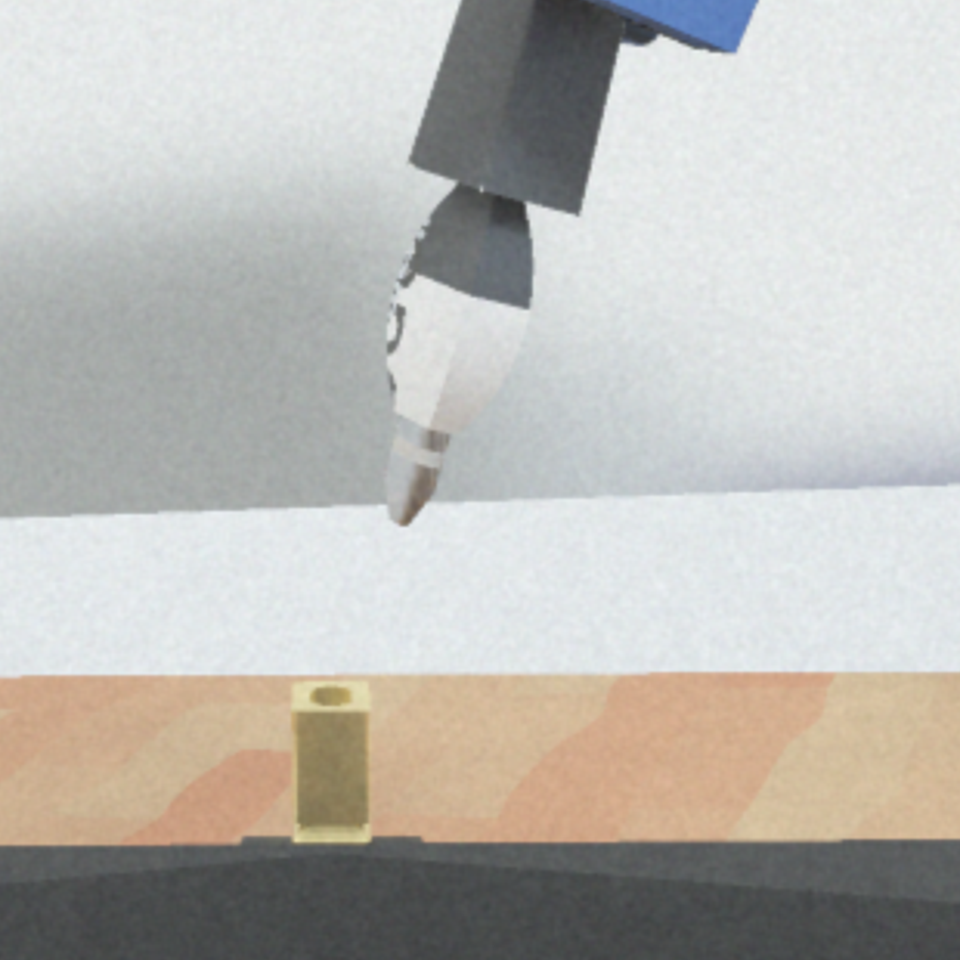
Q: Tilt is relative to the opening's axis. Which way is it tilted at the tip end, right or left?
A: left
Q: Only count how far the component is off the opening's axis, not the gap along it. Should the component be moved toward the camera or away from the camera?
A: toward the camera
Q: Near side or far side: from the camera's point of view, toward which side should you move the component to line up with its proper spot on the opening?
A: Near side
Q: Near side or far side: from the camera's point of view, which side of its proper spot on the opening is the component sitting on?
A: Far side
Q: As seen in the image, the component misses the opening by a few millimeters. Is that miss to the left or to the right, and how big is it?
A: To the right, 4.5 mm
